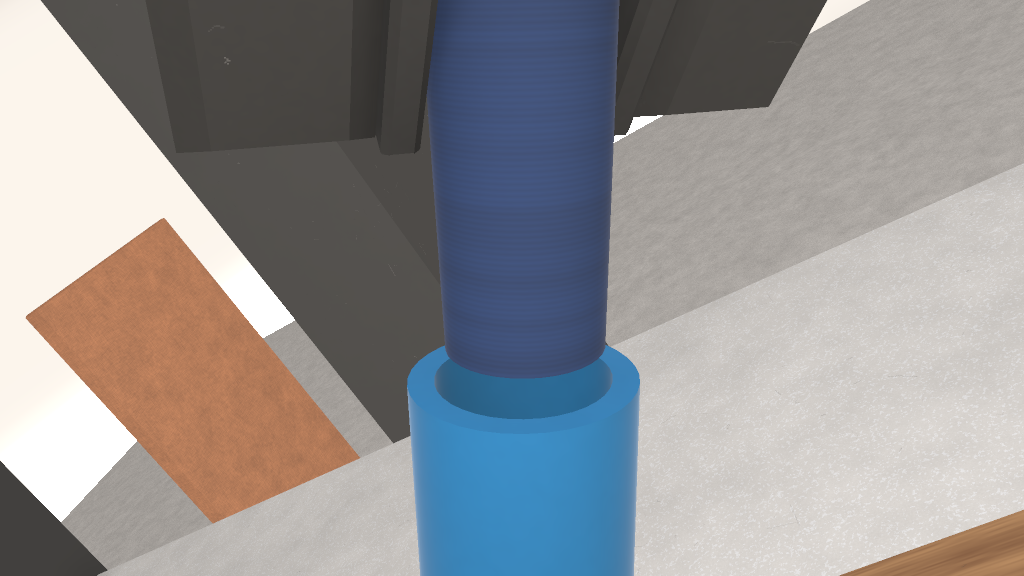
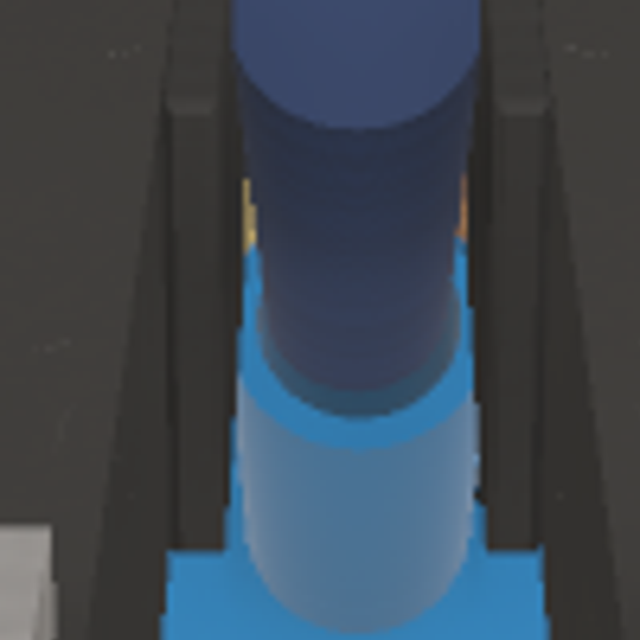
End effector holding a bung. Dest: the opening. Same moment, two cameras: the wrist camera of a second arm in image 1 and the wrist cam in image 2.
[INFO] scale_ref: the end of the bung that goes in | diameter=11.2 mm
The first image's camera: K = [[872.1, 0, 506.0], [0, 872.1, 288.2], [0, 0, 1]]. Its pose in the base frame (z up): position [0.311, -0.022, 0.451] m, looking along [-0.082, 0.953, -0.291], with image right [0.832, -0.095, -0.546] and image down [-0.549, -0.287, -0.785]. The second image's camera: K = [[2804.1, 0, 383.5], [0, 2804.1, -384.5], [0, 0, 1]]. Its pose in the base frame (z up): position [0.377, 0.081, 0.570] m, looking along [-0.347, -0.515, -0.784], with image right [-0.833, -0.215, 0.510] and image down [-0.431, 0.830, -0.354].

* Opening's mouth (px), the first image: (523, 376)
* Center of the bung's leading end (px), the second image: (356, 302)
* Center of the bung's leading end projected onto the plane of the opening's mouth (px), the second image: (356, 317)
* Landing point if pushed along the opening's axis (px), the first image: (525, 375)
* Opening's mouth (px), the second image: (359, 318)
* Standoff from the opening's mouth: 2 mm
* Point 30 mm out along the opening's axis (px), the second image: (360, 91)
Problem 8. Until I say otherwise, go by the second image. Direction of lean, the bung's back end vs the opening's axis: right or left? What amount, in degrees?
0°
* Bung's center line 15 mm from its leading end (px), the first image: (521, 112)
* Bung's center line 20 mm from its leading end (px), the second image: (356, 155)
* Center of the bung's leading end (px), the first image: (525, 343)
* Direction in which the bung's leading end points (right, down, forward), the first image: [0.02, 0.94, 0.34]
